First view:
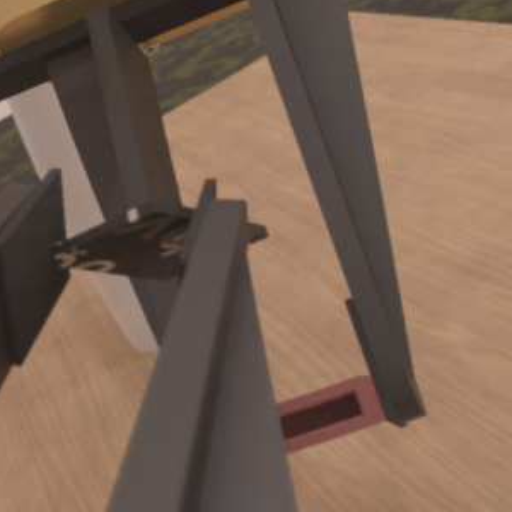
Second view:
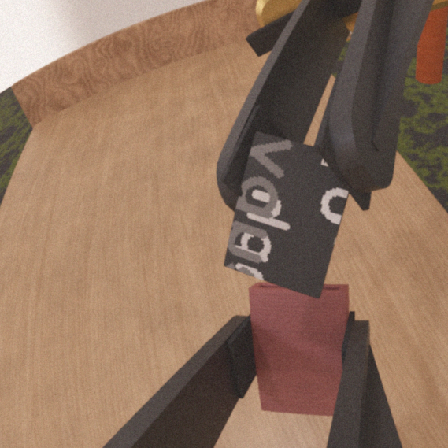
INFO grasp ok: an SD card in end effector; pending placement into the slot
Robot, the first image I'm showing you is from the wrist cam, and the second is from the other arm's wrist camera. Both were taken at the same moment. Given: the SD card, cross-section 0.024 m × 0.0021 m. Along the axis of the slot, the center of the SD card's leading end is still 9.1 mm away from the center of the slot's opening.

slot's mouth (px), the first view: x=290, y=426
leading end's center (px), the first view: x=213, y=255
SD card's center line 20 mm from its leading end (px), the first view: x=144, y=242
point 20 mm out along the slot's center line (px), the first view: x=263, y=431
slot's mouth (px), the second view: x=298, y=286
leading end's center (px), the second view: x=270, y=281
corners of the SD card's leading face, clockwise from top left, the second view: x=223, y=266, x=227, y=264, x=320, y=296, x=318, y=299
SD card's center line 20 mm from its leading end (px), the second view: x=291, y=197
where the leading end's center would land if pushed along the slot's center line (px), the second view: x=272, y=319
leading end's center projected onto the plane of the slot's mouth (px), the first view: x=227, y=262
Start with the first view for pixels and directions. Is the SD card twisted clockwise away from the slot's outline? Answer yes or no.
Yes
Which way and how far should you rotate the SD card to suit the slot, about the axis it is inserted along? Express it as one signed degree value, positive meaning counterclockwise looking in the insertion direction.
+2°
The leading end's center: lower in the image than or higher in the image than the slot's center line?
higher
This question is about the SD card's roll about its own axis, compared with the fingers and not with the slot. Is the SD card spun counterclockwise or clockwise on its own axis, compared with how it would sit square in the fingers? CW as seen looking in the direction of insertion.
counterclockwise
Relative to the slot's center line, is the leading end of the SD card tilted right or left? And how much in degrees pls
16 deg right
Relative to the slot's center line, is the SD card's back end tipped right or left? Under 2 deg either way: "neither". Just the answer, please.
left
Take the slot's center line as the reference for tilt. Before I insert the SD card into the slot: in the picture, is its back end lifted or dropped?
Dropped
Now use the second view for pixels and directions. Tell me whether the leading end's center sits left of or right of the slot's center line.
left
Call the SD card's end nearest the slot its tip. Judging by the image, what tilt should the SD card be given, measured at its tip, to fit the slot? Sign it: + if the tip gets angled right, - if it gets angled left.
15°
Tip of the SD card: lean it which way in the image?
Right
